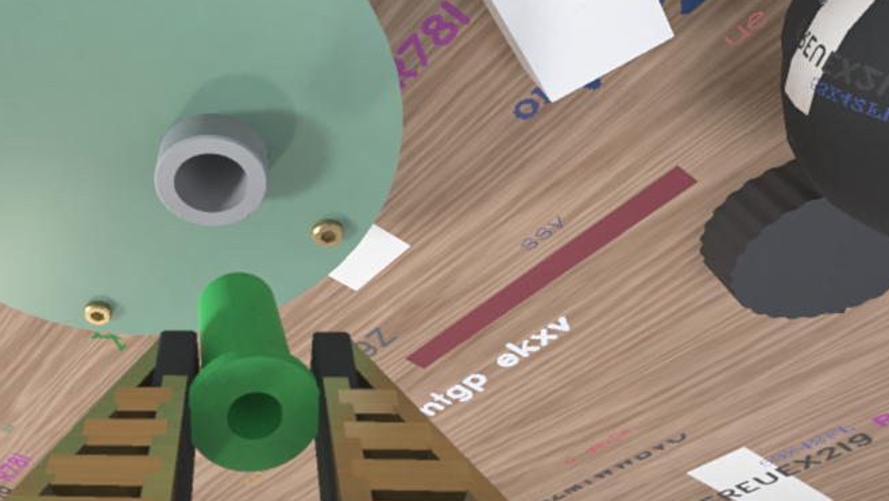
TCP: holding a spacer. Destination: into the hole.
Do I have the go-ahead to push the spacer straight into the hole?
Not yet. Tilt the spacer's back end 6° to the left and 17° further from the camera, pivoting on its tip. Move the spacer 6 mm to the left and 13 mm nearer to the camera. Then guide it straight in.

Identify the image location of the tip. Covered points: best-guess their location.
[236, 307]

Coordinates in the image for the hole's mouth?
[211, 183]

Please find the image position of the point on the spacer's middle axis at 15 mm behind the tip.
[246, 366]

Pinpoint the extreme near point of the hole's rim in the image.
[212, 153]

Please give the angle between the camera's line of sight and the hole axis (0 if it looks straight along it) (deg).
38

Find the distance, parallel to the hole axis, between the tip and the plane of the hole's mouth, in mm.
16 mm

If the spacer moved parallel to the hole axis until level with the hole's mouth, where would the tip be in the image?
[238, 238]

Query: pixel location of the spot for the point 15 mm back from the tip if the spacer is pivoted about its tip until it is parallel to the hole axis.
[234, 389]
